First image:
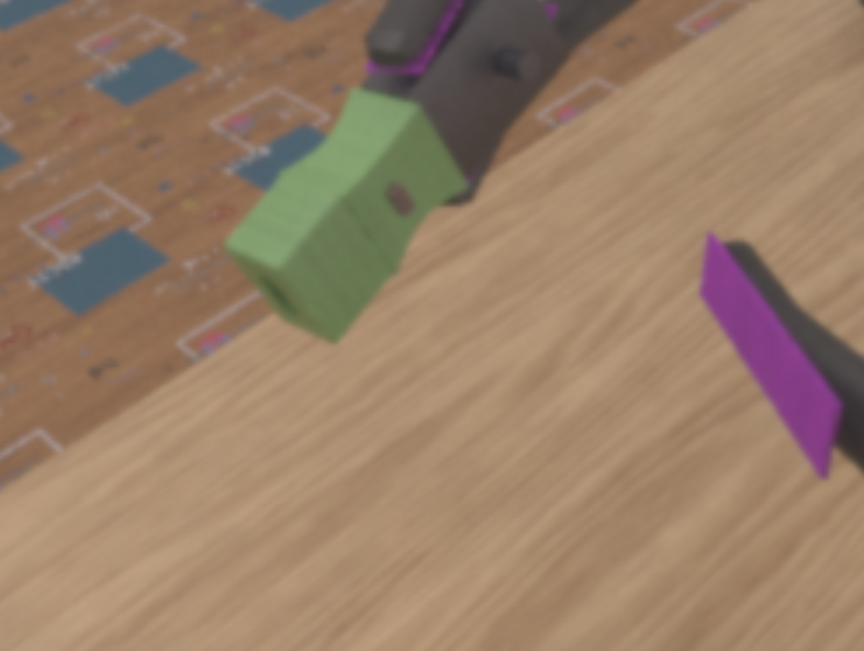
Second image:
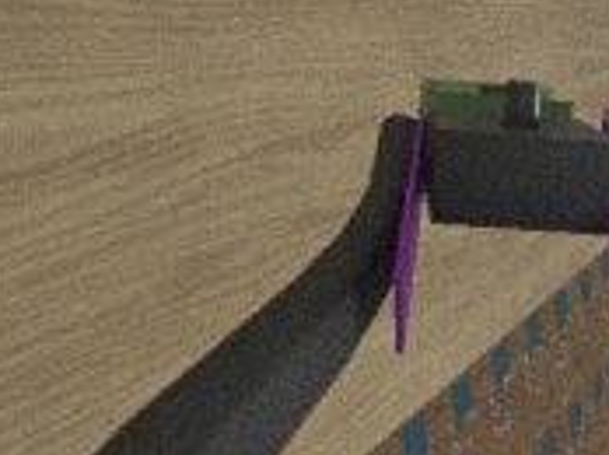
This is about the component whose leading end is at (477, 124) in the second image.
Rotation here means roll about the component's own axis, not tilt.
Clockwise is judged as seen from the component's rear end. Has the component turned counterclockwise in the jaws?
no
